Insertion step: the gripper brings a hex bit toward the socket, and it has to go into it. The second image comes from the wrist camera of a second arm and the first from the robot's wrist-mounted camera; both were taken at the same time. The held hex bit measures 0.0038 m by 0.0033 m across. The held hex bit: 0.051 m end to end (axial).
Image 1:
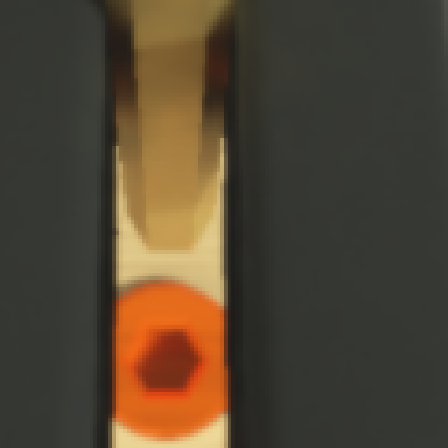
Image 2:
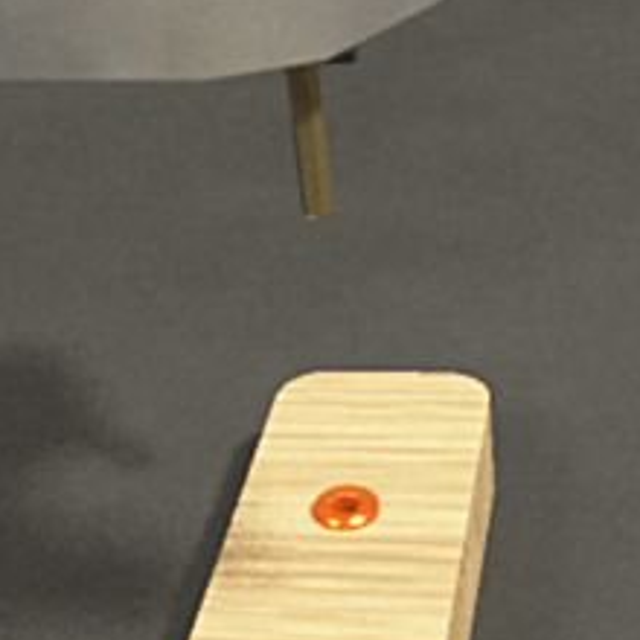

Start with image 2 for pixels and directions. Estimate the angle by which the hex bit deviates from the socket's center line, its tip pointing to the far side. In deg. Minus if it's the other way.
0.0

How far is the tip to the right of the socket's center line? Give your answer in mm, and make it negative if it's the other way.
0.8

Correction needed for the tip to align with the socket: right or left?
left

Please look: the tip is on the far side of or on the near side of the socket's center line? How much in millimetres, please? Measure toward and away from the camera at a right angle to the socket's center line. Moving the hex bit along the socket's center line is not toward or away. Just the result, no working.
2.4 mm to the far side

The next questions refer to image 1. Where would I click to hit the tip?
(170,213)

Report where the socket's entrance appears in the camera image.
(165,359)

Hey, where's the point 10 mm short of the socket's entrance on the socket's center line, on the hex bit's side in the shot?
(165,342)

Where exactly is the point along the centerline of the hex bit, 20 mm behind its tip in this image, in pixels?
(170,132)

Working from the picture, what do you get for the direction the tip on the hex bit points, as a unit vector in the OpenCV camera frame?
[0.00, 0.30, 0.95]

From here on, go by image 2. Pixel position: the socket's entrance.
(345,502)

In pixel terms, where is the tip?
(318,212)

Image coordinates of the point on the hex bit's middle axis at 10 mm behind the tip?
(309,134)

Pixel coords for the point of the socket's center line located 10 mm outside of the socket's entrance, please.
(337,439)

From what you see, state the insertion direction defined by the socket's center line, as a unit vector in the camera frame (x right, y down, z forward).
[0.04, 0.80, 0.59]

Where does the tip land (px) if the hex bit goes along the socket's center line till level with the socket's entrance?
(350,491)

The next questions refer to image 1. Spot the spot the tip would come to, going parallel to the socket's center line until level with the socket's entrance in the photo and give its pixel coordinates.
(170,314)
